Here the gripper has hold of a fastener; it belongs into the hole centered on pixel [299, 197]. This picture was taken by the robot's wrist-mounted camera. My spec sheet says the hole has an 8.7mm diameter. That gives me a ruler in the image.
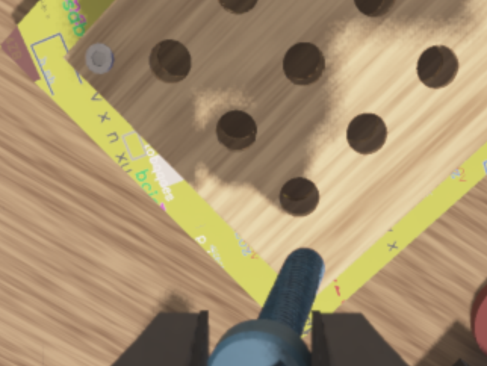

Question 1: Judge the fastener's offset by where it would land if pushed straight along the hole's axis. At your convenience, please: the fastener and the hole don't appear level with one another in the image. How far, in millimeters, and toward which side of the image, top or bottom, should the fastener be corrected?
Toward the top, 7.5 mm
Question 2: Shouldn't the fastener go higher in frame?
Yes
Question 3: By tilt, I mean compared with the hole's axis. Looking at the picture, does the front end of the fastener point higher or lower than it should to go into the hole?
higher
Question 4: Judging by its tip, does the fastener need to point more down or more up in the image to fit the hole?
down
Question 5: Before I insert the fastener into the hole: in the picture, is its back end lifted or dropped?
Dropped
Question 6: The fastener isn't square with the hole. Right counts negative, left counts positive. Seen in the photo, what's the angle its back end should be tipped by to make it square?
-10.3°
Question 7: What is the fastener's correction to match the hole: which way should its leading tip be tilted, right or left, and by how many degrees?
Left, 10.3 degrees
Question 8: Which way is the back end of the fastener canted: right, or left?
It's canted left.
